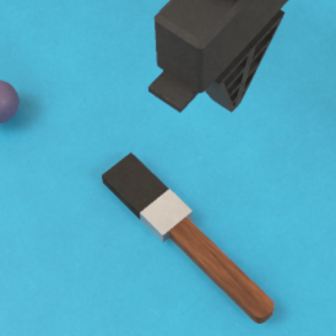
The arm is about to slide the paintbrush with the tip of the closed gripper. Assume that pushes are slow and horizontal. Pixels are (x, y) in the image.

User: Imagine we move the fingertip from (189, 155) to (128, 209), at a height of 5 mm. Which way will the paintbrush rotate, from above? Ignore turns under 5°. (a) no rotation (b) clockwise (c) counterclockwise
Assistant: c
